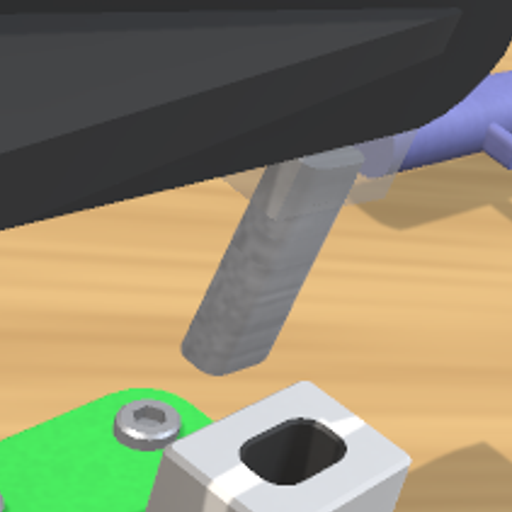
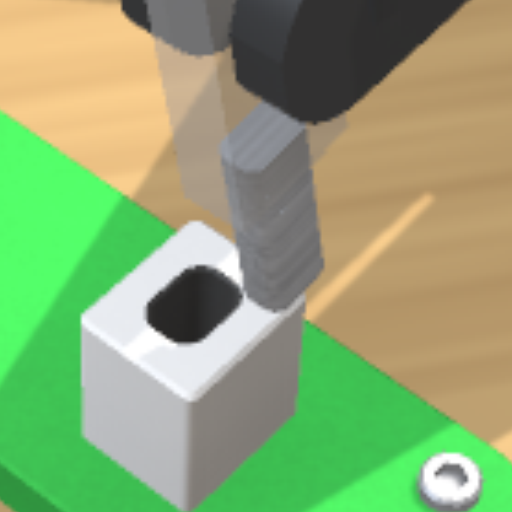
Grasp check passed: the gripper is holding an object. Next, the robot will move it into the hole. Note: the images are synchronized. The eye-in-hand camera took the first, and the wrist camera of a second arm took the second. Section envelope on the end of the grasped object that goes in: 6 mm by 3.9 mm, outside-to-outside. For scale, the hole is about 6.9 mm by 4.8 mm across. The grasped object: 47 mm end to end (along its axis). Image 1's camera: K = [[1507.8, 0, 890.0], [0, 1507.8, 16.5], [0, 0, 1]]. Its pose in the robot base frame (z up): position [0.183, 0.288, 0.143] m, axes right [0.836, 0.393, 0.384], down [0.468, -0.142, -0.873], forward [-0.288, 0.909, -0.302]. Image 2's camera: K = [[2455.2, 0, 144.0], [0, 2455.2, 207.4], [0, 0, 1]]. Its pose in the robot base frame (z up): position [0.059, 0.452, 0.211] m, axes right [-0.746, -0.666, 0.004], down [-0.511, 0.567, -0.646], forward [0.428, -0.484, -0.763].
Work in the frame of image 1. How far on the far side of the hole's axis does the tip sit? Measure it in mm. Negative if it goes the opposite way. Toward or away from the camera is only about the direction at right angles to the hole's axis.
+1.4

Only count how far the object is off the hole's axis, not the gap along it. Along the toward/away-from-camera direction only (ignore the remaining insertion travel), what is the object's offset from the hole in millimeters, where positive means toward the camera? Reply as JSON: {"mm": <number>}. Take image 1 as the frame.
{"mm": -1.4}

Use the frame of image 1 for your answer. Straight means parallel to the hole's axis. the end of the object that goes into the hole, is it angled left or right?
left

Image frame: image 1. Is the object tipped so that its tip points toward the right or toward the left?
Its tip points toward the left.

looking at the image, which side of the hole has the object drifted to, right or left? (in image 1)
left

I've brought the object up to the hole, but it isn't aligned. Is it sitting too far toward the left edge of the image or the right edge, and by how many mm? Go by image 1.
The left edge, 6.5 mm

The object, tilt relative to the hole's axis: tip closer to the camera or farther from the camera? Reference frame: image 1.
Closer

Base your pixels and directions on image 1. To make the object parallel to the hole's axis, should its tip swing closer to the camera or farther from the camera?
Farther
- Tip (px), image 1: [223, 354]
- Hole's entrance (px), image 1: [294, 450]
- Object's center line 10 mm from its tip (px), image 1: [281, 235]
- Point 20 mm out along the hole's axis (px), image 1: [372, 217]
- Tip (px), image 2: [284, 278]
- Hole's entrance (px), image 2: [193, 304]
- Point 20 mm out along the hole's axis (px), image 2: [199, 122]
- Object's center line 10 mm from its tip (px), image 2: [271, 196]
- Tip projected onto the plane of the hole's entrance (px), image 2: [280, 326]
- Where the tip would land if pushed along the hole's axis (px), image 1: [203, 418]
